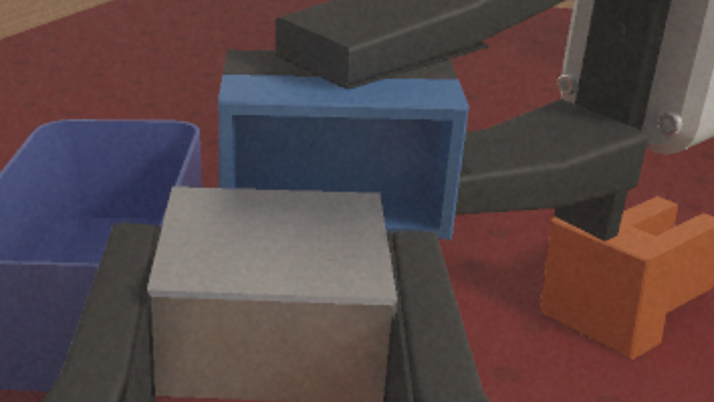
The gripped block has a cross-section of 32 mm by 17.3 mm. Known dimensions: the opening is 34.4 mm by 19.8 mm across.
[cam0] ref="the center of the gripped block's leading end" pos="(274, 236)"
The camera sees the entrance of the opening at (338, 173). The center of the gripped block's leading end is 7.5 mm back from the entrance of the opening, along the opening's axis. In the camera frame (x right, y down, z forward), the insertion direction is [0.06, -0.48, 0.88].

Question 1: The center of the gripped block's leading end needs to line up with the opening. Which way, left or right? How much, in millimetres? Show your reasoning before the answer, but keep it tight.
Leading end at (274, 236), opening at (338, 173)
Gap along the axis ≈ 7.5 mm
Pushed straight in, it lands at (274, 212)
Its miss has a component of 64.4 px left
Scale that way ≈ 6.14 px/mm
Offset = 64.4 / 6.14 = 10.5 mm
=> right, 10.5 mm
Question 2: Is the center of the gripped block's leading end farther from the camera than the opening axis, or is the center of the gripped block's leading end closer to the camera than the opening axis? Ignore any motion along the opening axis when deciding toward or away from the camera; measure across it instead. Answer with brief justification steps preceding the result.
Leading end at (274, 236), opening at (338, 173)
Gap along the axis ≈ 7.5 mm
Pushed straight in, it lands at (274, 212)
Its miss has a component of 38.1 px farther from the camera
Scale that way ≈ 5.36 px/mm
Offset = 38.1 / 5.36 = 7.1 mm
=> farther
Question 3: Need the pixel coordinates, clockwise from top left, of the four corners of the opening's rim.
(232, 114), (453, 120), (439, 229), (231, 222)
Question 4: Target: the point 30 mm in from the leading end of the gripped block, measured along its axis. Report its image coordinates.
(269, 352)
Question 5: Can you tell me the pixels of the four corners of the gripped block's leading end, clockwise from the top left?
(176, 188), (375, 194), (367, 282), (178, 276)
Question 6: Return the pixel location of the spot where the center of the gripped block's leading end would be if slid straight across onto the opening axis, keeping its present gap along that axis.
(340, 196)
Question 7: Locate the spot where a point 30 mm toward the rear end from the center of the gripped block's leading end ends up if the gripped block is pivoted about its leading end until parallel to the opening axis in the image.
(269, 355)
